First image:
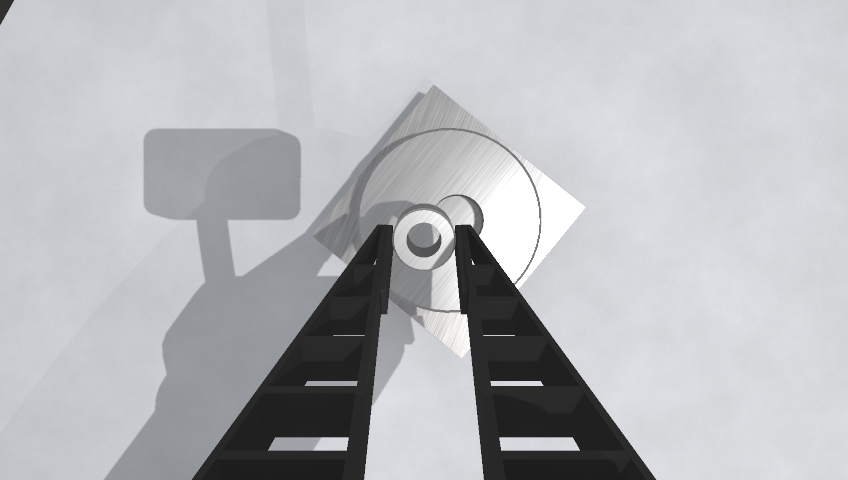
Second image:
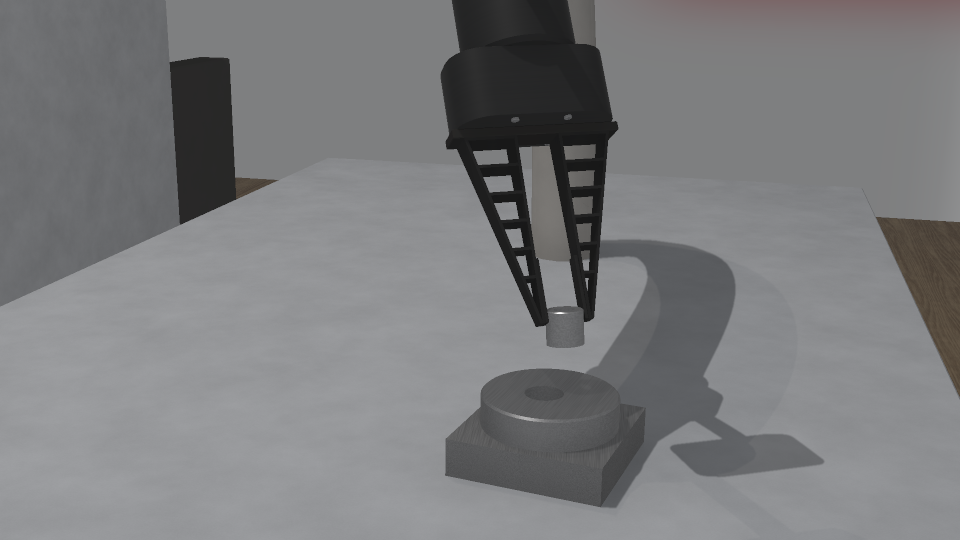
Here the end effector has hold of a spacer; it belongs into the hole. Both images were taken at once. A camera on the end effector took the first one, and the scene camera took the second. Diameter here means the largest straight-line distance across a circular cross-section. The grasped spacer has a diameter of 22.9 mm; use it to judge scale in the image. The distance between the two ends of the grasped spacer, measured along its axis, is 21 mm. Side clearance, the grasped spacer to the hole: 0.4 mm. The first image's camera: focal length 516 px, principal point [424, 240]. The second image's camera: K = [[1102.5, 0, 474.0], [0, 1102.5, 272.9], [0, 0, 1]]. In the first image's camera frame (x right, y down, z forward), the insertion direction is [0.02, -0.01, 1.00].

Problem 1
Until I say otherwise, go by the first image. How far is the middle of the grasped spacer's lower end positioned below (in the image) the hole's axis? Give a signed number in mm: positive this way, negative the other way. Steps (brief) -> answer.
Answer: Leading end at [424, 232], hole at [457, 220]
Gap along the axis ≈ 28.2 mm
Pushed straight in, it lands at [425, 232]
Its miss has a component of 11.9 px down in the image
Scale that way ≈ 2.22 px/mm
Offset = 11.9 / 2.22 = 5.4 mm
Answer: 5.4
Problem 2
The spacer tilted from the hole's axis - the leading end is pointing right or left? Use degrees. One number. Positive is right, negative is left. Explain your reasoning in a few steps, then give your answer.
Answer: Leading end at [424, 232]
20 mm back along its center line: [424, 239]
If it were straight, that would be at [422, 231]
The difference has a component of 1.0 px right
At about 2.79 px/mm, that's 1.0 / 2.79 = 0.4 mm
Its rear end leans asin(0.4 / 20) = 1° that way, so its leading end points left
Answer: -1
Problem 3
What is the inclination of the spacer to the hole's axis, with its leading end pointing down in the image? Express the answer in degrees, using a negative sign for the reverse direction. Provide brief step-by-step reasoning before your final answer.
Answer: Leading end at [424, 232]
20 mm back along its center line: [424, 239]
If it were straight, that would be at [422, 231]
The difference has a component of 8.0 px down in the image
At about 2.79 px/mm, that's 8.0 / 2.79 = 2.9 mm
Its rear end leans asin(2.9 / 20) = 8° that way, so its leading end points up in the image
Answer: -8
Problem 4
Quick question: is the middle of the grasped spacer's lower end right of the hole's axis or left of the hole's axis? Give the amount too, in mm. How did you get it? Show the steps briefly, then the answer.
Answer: Leading end at [424, 232], hole at [457, 220]
Gap along the axis ≈ 28.2 mm
Pushed straight in, it lands at [425, 232]
Its miss has a component of 32.4 px left
Scale that way ≈ 2.22 px/mm
Offset = 32.4 / 2.22 = 14.6 mm
Answer: Left, 14.6 mm
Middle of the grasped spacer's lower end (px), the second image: [565, 344]
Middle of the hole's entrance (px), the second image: [544, 393]
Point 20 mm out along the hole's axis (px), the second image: [545, 361]
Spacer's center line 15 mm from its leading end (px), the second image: [564, 319]
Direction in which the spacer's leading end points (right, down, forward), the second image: [0.05, 0.99, 0.14]
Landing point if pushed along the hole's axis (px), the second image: [563, 387]
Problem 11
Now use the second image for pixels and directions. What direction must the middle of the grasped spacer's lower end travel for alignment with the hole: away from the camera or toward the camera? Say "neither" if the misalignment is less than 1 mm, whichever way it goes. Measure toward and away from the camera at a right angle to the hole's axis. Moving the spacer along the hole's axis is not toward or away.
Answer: Toward
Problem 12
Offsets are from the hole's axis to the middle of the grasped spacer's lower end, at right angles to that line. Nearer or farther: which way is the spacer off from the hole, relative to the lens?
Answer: Farther
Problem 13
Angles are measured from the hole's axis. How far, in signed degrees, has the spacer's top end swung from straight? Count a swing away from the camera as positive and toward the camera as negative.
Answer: +7°
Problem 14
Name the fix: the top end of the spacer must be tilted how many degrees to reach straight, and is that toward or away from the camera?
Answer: 7 degrees toward the camera
